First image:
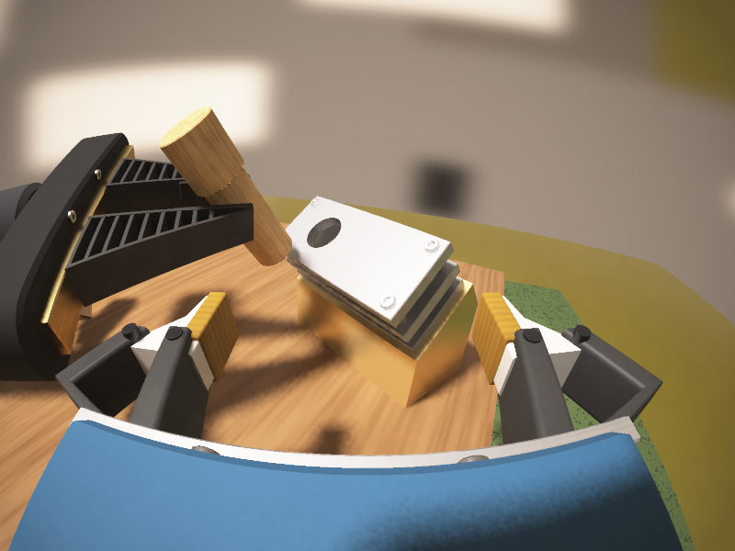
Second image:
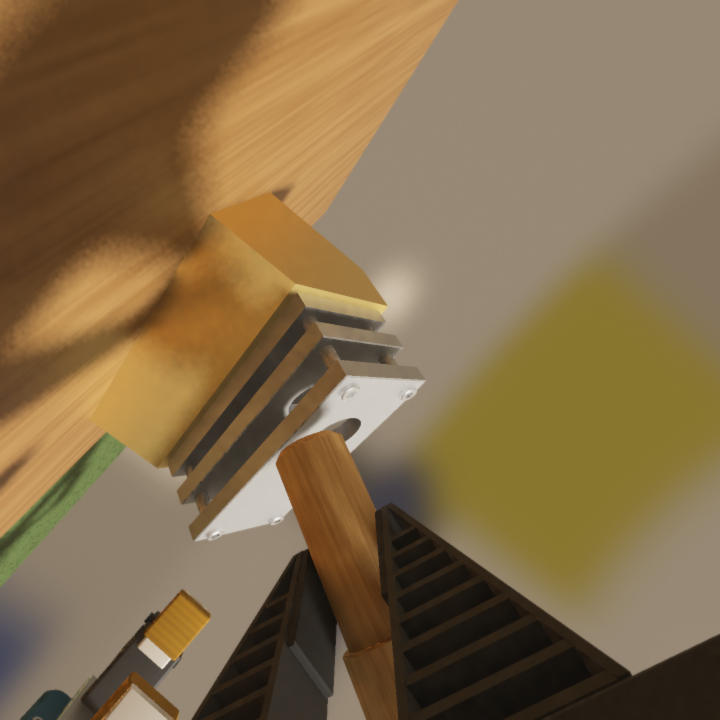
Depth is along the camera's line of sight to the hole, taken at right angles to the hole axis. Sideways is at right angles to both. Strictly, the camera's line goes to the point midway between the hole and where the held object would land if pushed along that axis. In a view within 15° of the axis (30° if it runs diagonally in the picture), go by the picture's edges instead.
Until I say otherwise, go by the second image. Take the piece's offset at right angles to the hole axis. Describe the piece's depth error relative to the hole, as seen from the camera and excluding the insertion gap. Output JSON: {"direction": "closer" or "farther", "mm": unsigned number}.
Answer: {"direction": "closer", "mm": 23.7}
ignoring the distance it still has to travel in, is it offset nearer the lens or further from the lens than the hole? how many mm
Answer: nearer the lens, 23.7 mm
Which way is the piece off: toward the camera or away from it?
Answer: Toward the camera, 23.7 mm.
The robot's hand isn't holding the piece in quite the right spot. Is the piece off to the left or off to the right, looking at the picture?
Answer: It's off to the left.
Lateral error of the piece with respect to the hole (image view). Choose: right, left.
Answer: Left
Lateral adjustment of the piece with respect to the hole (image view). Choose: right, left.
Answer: Right
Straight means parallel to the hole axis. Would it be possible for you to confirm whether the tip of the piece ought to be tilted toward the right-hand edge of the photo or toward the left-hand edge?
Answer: It ought to be tilted toward the left-hand edge.
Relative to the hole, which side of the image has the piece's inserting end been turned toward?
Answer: Right
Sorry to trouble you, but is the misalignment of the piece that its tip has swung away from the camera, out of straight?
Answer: No
